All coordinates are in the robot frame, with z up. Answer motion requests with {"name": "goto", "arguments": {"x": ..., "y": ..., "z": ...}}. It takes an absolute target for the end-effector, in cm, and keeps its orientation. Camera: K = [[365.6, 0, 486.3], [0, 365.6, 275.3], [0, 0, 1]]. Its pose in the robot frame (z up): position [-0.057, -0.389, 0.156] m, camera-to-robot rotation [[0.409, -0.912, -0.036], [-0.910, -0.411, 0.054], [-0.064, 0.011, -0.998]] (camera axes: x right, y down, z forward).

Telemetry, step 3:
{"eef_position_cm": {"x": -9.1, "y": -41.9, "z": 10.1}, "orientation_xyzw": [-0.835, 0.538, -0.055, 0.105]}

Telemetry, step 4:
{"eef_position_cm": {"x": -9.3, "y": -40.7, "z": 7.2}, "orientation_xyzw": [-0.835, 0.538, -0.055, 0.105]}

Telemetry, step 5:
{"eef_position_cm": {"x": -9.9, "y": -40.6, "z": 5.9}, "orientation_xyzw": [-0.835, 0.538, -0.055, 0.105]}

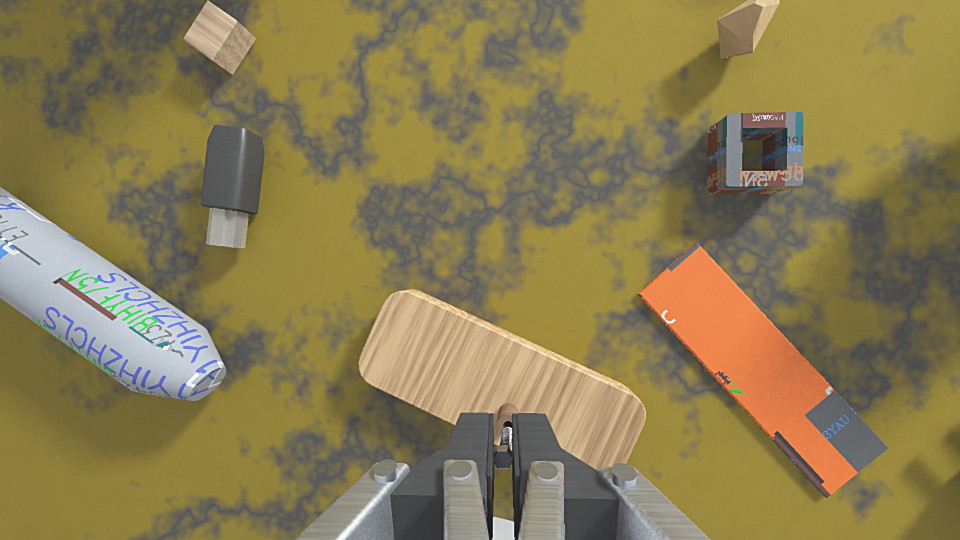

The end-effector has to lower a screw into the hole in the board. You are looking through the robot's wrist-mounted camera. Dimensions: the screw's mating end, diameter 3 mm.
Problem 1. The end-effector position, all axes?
{"x": -9.9, "y": -40.6, "z": 5.9}
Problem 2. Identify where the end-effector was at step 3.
{"x": -9.1, "y": -41.9, "z": 10.1}
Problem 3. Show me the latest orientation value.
[-0.835, 0.538, -0.055, 0.105]
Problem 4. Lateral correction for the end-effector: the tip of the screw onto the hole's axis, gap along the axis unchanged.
{"name": "goto", "arguments": {"x": -10.5, "y": -40.9, "z": 5.9}}
